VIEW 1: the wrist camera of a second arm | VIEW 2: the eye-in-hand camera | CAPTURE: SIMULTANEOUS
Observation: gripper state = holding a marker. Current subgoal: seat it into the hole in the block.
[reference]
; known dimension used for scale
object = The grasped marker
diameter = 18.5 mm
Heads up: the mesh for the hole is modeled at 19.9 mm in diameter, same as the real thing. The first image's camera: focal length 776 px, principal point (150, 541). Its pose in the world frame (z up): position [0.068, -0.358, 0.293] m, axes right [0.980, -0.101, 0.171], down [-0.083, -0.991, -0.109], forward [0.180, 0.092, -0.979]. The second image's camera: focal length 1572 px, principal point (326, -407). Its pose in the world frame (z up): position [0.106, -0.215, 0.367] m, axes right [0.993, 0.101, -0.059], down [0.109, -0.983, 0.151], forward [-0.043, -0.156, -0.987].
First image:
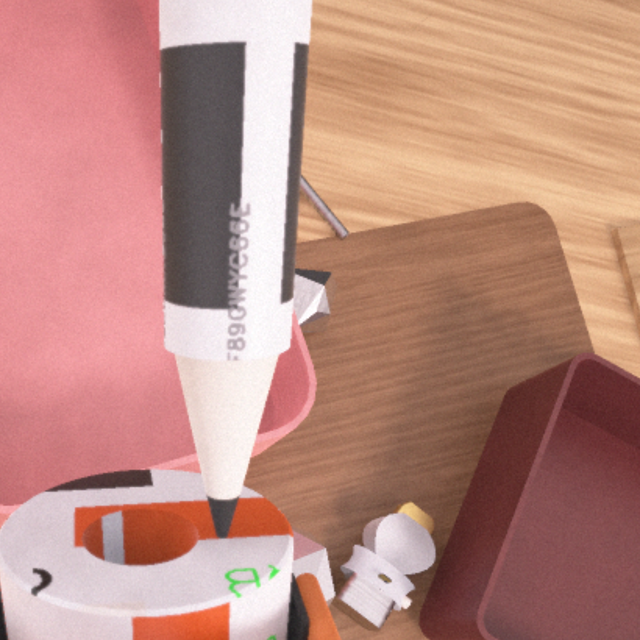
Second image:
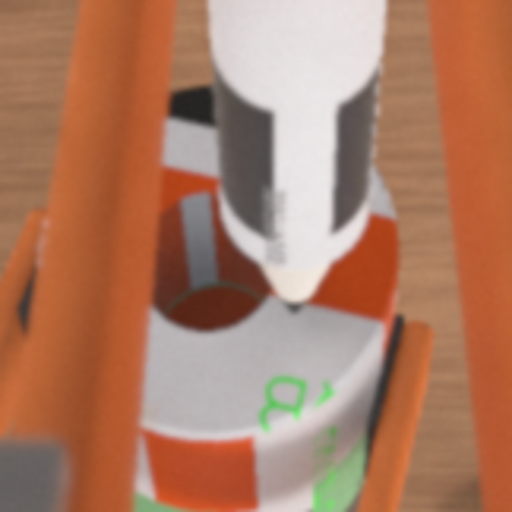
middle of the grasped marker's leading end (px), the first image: (222, 535)
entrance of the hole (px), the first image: (140, 535)
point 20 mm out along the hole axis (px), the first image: (136, 425)
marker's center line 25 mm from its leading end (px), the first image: (225, 389)
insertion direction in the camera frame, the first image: [0.02, 0.87, 0.49]
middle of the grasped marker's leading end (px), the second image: (294, 306)
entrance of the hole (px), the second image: (208, 260)
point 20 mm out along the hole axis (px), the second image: (202, 196)
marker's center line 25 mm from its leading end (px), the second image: (295, 222)
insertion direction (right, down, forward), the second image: [-0.01, 0.72, 0.69]
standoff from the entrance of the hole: 0.0012 m
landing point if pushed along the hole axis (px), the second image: (294, 310)
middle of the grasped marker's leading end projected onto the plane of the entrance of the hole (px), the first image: (221, 542)

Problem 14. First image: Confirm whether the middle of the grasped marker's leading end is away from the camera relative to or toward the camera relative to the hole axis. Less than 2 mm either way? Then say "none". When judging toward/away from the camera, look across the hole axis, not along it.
toward

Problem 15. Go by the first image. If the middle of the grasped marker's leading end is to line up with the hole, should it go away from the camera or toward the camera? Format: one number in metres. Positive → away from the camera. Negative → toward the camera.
0.0025

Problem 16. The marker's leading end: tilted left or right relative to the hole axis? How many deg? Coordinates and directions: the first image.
0 degrees

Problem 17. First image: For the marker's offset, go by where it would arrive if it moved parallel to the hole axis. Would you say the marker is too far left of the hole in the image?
No
